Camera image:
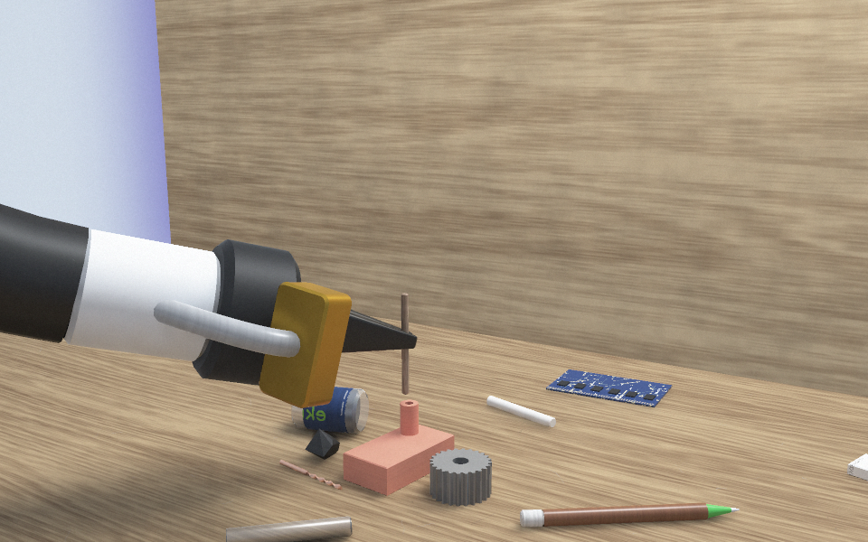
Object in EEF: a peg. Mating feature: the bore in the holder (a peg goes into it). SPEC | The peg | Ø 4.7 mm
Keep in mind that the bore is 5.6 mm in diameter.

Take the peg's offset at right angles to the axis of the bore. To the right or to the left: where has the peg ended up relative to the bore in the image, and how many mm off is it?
To the left, 2.1 mm
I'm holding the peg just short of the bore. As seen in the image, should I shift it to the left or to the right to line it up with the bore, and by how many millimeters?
To the right, 2.1 mm
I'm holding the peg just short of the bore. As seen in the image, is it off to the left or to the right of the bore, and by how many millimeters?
To the left, 2.1 mm
